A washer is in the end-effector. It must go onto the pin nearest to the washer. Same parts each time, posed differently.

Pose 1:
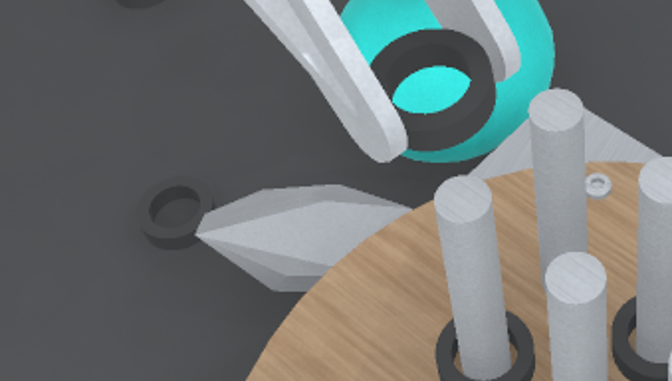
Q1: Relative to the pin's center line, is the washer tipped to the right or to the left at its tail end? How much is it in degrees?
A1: 4° left
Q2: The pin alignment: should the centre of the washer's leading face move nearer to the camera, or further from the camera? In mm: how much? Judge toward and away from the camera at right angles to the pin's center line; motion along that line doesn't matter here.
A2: 0.2 mm further
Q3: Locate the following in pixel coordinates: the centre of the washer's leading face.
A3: [434, 100]
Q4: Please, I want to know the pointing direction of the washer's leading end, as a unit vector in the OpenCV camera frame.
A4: [0.11, 0.63, 0.77]
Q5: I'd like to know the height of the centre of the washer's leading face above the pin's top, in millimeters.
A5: 28.0

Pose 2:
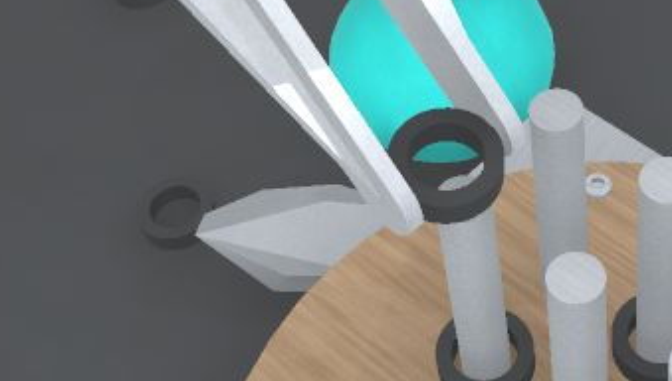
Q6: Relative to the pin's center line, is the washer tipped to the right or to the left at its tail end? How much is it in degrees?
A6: 4° right
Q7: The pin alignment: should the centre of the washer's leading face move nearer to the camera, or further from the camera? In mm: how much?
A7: 3.2 mm nearer
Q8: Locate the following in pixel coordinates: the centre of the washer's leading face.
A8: [446, 174]
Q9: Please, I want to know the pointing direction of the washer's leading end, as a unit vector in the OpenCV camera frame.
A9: [-0.04, 0.62, 0.79]
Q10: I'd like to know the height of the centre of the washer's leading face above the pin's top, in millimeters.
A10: 3.6
